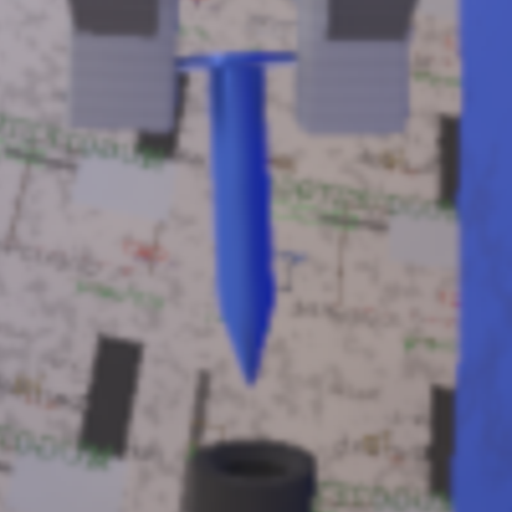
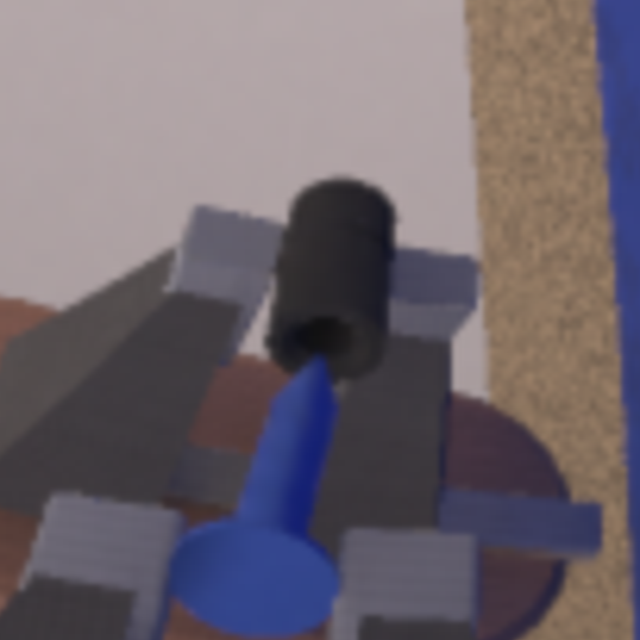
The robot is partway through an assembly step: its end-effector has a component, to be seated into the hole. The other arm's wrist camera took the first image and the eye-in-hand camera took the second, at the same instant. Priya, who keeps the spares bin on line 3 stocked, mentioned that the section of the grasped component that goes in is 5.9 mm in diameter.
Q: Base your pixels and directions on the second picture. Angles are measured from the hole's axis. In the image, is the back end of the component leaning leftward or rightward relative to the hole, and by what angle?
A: Leftward, 3.7°

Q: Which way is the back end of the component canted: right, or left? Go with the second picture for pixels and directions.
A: It's canted left.

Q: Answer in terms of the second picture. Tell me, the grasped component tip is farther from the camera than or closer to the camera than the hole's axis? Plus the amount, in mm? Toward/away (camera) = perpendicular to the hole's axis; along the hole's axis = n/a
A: 4 mm closer

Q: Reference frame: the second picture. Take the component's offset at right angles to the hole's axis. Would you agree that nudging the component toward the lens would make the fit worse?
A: Yes

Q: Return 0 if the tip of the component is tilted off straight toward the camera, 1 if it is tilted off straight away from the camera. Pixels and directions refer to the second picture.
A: 1

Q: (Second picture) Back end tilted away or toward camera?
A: toward
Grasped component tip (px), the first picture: (250, 386)
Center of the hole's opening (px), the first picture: (254, 460)
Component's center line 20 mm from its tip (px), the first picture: (241, 197)
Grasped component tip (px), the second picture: (319, 358)
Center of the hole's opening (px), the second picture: (324, 345)
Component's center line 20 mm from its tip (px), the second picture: (284, 478)
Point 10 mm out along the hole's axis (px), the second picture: (314, 411)
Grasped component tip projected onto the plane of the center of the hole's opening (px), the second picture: (326, 315)
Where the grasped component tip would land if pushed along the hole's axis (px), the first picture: (248, 443)

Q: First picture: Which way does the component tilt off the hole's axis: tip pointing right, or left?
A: Right

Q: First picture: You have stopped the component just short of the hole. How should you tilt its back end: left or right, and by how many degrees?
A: Right, 4.4°

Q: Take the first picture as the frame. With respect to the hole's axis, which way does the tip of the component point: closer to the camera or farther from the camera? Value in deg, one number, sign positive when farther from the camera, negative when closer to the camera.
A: -9.5

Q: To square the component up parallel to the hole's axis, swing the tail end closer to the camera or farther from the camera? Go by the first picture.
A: Closer
